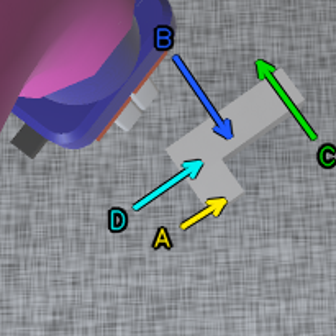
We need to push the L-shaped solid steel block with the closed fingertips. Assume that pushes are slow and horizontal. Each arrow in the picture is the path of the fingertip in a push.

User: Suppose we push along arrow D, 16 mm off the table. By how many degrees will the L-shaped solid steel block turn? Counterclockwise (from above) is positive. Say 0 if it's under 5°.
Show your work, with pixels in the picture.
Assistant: The push goes from (135, 207) to (199, 163).
In the picture, it goes mostly right.
The center of mass is at (231, 140).
The push's line passes through the center of mass.
Pushing right, through the center of mass, slides it with almost no turn.
Answer: 0
